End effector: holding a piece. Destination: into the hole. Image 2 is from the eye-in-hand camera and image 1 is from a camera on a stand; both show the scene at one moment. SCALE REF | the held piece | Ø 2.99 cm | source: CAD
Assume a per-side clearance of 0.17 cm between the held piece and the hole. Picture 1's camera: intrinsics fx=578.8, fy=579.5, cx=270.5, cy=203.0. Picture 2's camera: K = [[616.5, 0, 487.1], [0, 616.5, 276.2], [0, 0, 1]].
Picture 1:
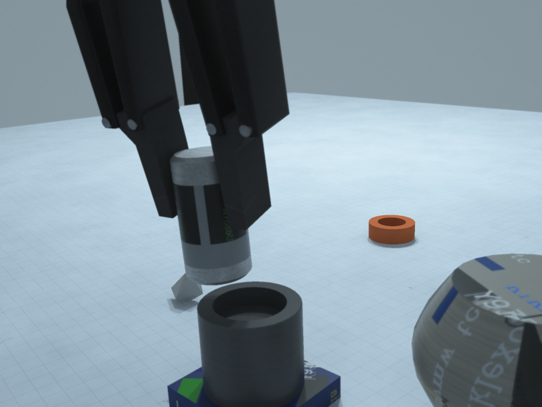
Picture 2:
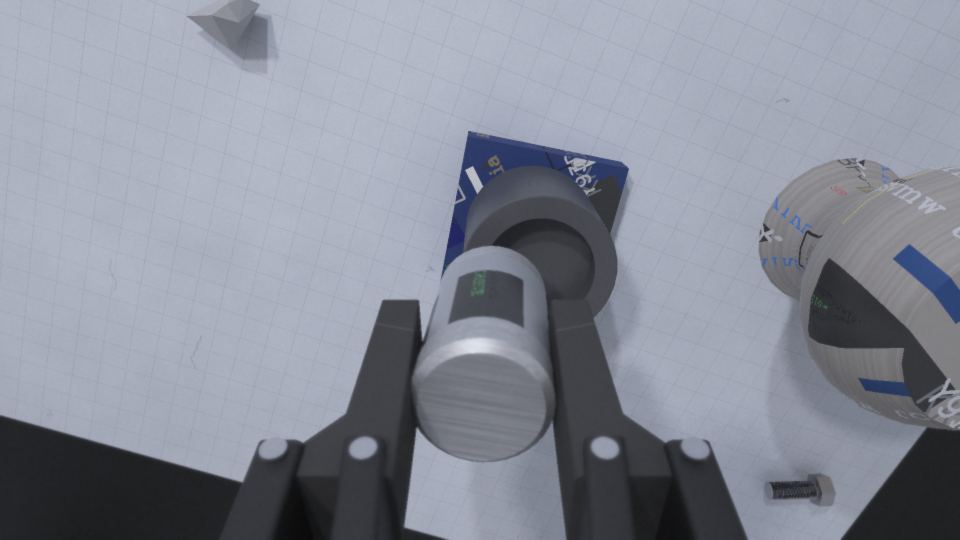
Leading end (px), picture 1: (219, 273)
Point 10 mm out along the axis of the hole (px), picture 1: (248, 282)
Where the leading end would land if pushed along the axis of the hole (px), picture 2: (491, 277)
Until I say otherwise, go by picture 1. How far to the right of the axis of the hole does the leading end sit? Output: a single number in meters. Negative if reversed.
-0.013
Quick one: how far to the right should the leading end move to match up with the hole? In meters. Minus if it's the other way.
+0.013
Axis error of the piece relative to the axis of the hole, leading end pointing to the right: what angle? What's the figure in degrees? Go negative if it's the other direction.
+3
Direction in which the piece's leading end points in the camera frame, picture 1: [0.09, 0.96, 0.27]
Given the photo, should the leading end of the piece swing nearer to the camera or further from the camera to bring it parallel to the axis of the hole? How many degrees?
1° further
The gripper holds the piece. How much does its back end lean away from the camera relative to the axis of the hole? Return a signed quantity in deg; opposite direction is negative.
+1
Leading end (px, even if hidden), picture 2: (492, 293)
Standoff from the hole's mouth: 0.012 m
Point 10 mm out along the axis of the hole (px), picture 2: (542, 284)
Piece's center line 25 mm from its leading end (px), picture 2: (488, 335)
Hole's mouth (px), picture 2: (539, 271)
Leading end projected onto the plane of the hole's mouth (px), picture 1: (221, 298)
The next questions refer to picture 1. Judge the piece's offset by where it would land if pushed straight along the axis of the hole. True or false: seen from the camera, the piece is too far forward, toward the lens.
False
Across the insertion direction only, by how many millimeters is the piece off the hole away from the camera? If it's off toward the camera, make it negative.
+7 mm
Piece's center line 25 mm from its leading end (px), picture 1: (213, 220)
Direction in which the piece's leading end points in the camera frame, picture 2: [0.05, -0.39, 0.92]
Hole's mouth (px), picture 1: (249, 302)
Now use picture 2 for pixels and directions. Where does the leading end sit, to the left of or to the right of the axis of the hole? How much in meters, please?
0.014 m left
